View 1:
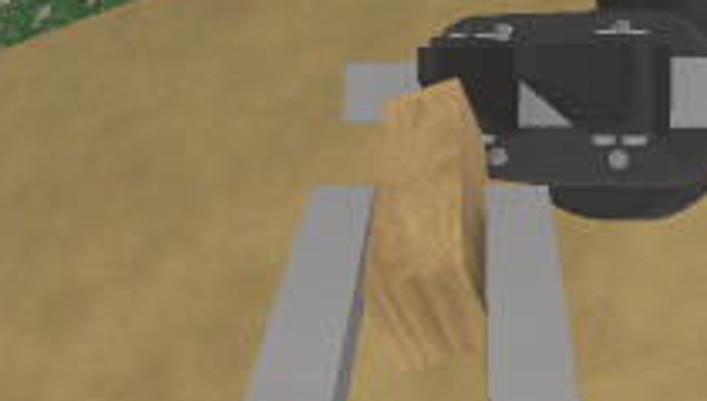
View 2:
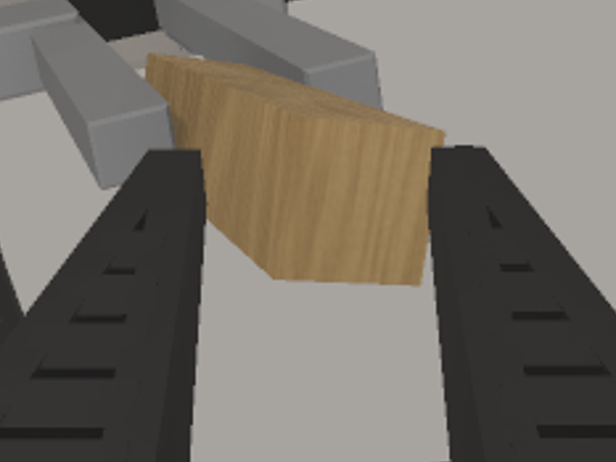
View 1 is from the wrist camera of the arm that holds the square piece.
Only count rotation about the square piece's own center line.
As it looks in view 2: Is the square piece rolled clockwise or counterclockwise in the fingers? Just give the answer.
Clockwise
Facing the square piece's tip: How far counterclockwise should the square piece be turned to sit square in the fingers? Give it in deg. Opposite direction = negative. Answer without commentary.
+20
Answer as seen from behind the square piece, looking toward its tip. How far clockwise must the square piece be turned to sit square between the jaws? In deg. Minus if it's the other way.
+20
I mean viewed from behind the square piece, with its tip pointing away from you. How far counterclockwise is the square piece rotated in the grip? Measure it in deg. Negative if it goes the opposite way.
+20
